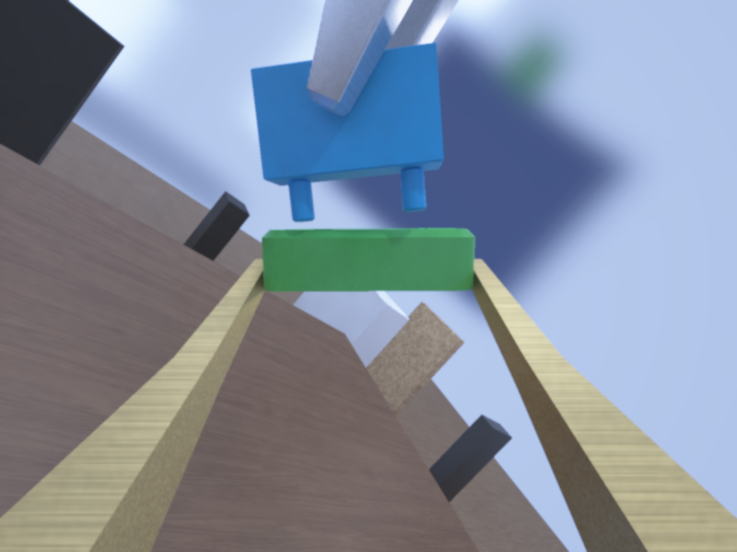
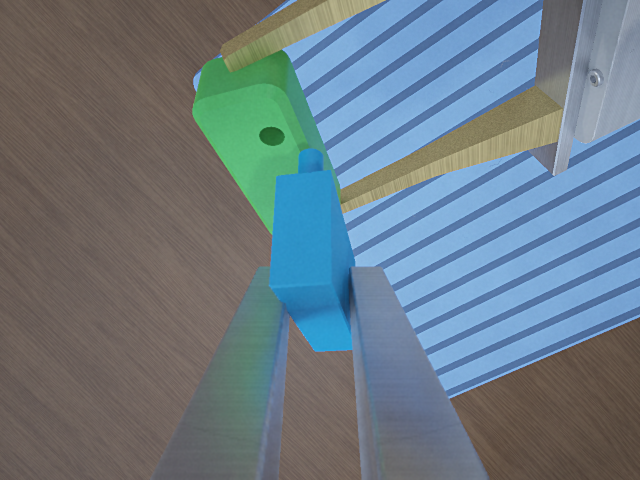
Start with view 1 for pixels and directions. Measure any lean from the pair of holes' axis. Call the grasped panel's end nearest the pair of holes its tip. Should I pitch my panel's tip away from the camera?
Yes.

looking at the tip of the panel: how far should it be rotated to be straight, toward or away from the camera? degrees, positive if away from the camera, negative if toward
+2°

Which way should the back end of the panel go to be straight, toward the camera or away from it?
Toward the camera, by 2°.

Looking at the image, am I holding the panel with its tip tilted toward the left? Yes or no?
No

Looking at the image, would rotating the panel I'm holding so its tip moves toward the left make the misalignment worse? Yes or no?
No

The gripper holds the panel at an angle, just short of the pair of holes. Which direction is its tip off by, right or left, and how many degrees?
Right, 5 degrees

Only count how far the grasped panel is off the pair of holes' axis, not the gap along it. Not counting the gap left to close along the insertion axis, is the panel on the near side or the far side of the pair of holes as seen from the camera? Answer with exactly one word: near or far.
near

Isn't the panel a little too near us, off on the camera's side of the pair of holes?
Yes

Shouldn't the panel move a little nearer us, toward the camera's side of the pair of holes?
No

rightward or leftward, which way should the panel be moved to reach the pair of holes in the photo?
rightward

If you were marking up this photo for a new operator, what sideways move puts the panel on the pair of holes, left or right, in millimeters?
Right, 3.8 mm
